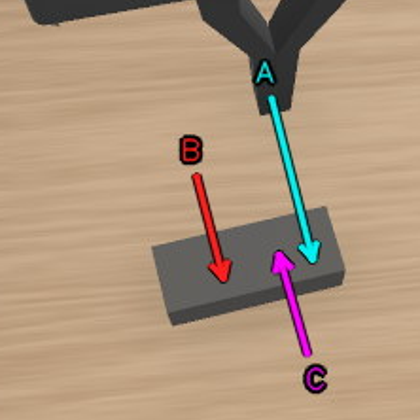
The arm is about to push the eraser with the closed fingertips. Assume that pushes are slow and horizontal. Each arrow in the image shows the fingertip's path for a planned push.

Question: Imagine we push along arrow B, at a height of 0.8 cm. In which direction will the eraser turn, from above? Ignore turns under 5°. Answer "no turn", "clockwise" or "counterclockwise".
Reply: counterclockwise
